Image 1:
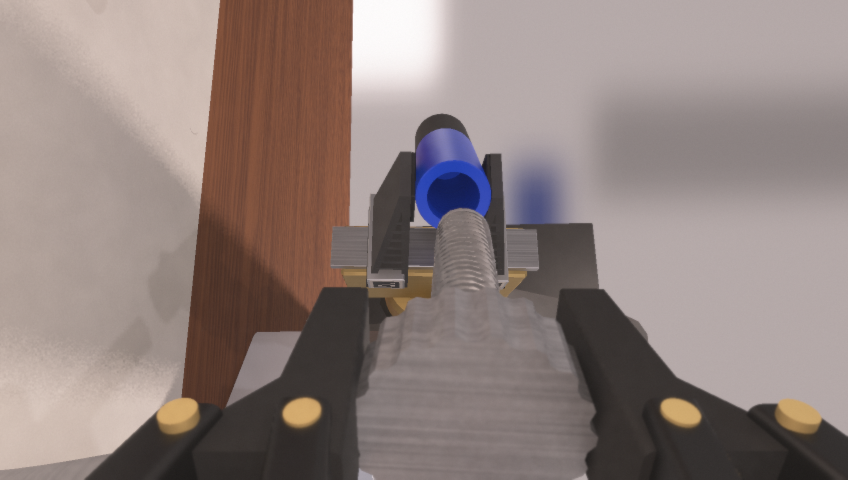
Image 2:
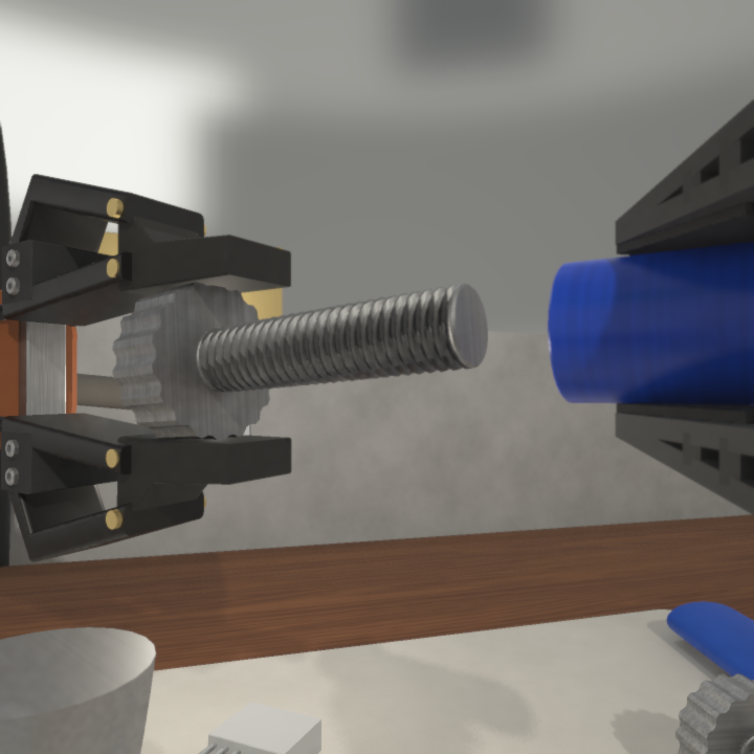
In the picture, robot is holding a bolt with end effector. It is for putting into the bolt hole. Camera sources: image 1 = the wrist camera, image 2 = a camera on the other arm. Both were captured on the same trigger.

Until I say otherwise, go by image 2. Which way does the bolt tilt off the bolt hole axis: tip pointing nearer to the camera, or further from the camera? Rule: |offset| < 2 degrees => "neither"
neither

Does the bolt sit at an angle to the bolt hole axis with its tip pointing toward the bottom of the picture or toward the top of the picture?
up

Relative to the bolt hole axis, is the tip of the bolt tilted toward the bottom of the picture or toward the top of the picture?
up

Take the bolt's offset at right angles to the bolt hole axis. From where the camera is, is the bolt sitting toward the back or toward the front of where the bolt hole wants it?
front

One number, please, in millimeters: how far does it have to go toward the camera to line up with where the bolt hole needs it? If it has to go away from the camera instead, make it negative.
-4.9 mm

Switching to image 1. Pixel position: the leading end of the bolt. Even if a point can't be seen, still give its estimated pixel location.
(463, 232)

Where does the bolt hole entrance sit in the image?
(453, 197)

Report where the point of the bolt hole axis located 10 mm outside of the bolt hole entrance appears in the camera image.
(455, 208)

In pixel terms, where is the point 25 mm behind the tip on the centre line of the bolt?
(464, 272)

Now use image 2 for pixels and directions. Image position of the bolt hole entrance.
(568, 333)

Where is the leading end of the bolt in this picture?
(472, 325)

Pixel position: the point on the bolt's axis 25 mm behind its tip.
(358, 341)

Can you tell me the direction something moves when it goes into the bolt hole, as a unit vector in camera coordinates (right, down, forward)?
[0.84, -0.01, -0.55]

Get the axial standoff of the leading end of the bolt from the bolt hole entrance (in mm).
15.8 mm

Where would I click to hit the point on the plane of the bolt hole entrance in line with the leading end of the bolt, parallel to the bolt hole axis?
(559, 319)

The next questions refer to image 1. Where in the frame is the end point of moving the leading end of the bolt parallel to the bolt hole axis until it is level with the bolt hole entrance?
(458, 212)
